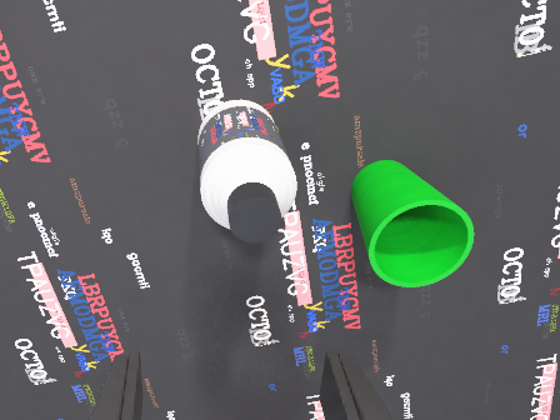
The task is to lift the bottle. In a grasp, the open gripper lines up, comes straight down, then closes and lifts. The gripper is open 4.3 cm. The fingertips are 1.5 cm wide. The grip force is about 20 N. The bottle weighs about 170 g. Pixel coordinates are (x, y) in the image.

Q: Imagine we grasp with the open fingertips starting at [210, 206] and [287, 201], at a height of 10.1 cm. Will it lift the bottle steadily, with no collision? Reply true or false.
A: true
